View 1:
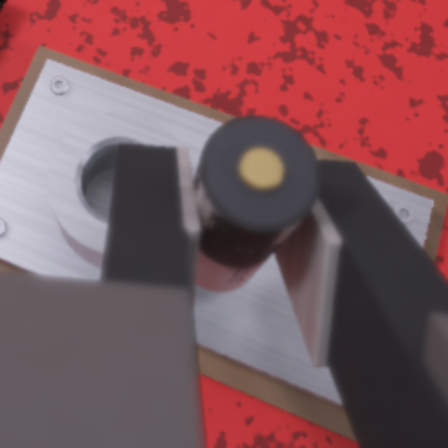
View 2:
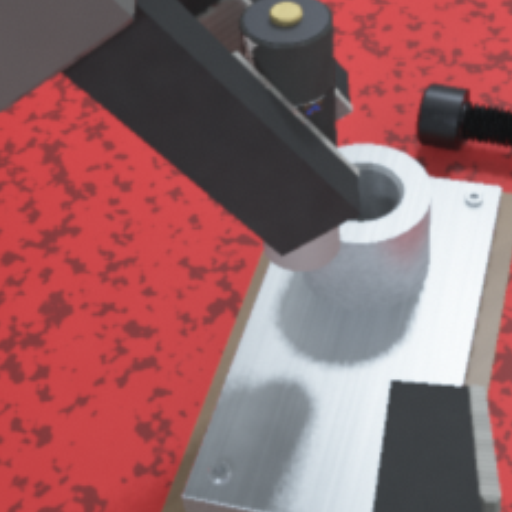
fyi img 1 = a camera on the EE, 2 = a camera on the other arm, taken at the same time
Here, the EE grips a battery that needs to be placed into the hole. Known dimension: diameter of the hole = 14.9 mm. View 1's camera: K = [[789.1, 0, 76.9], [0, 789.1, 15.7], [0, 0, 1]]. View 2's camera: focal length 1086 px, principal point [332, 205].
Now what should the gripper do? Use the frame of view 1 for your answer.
Move the battery 16.9 mm left and 13.8 mm toward the top of the picture. Then slide it straight in.
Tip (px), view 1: [217, 249]
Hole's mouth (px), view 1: [119, 180]
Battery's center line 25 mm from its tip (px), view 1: [235, 217]
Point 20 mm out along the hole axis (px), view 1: [119, 151]
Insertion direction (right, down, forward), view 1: [0.05, 0.43, 0.90]
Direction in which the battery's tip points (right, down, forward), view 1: [0.06, 0.45, 0.89]
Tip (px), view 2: [301, 244]
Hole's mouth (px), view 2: [361, 191]
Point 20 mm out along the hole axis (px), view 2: [358, 115]
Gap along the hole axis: 5.5 mm
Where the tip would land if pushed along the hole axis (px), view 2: [303, 264]
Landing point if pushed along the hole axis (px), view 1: [214, 254]
